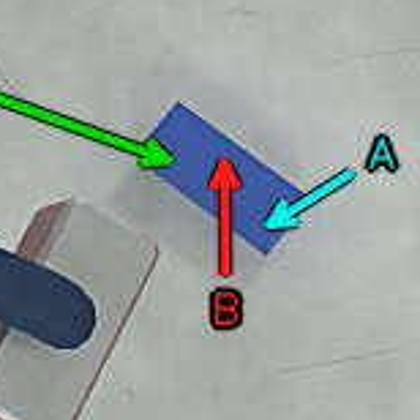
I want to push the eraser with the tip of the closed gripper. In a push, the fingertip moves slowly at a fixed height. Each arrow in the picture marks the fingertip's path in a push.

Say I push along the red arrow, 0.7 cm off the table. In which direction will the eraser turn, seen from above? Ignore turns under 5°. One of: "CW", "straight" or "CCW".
CCW
